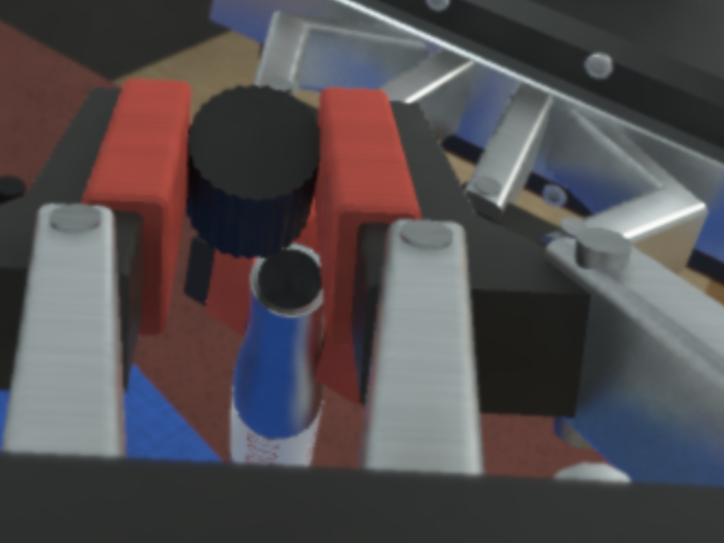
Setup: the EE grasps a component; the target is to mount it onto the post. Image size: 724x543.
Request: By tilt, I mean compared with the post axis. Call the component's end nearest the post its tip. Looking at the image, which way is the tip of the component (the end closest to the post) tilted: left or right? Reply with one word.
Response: left

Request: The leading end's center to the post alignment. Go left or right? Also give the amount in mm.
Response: right, 6 mm

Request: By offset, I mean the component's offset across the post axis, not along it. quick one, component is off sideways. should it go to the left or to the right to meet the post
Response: to the right

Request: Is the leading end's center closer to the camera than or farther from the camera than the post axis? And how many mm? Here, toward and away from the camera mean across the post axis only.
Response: farther, 1 mm

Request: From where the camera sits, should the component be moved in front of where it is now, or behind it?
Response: in front

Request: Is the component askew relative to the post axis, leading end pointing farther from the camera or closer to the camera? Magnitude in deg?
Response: closer, 1 degree
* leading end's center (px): (248, 201)
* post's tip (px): (290, 278)
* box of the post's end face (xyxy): [250, 242, 329, 316]
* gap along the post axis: 18 mm
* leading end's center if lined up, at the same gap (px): (297, 214)
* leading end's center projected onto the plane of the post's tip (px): (245, 266)
